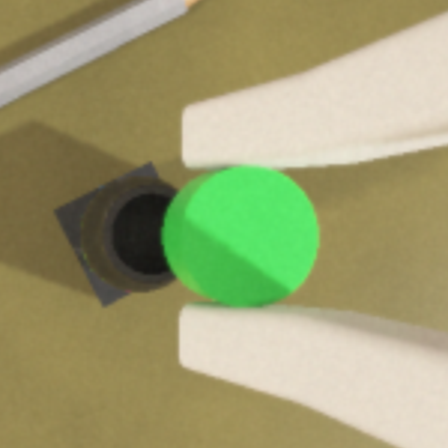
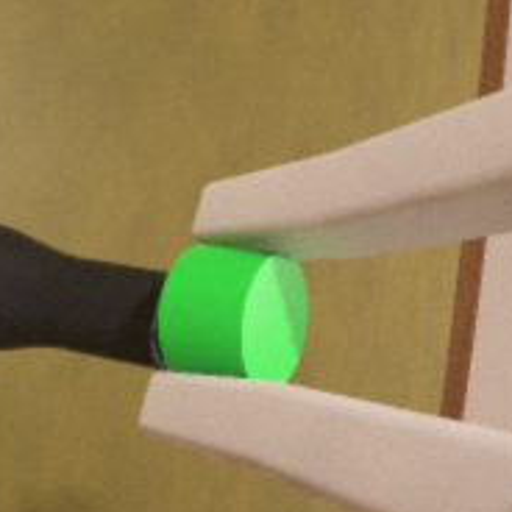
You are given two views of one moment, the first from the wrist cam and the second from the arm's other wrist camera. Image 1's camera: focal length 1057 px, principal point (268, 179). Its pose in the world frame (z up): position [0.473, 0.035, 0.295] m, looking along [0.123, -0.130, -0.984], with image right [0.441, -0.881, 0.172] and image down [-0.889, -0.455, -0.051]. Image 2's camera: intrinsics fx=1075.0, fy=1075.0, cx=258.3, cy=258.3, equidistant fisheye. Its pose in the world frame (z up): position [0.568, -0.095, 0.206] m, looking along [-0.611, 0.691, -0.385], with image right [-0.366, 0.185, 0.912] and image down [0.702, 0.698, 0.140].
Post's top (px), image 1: (152, 234)
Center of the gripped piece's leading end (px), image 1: (227, 234)
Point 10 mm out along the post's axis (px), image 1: (157, 234)
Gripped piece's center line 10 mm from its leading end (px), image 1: (244, 236)
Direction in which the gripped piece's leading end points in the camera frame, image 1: [-0.28, 0.03, 0.96]
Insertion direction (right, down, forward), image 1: [-0.17, 0.05, 0.98]
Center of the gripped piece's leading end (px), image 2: (194, 312)
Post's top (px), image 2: (174, 322)
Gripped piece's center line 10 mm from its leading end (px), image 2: (254, 320)
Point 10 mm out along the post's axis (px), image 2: (232, 333)
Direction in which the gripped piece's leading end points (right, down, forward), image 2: [-0.88, -0.09, 0.47]
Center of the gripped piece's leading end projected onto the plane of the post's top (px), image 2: (146, 303)
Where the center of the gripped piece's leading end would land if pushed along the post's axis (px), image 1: (220, 234)
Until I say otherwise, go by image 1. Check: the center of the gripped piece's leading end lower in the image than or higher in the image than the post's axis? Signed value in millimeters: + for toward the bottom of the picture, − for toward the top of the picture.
0.1
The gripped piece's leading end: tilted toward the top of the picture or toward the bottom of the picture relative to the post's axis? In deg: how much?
Up, 1.2°
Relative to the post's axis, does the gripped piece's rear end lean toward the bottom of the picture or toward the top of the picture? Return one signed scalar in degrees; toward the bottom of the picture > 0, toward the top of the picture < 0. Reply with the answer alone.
1.2
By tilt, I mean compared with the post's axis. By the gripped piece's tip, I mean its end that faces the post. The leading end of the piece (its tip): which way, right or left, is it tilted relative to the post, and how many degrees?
Left, 6.3°
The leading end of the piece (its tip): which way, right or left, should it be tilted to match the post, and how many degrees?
Right, 6.3°
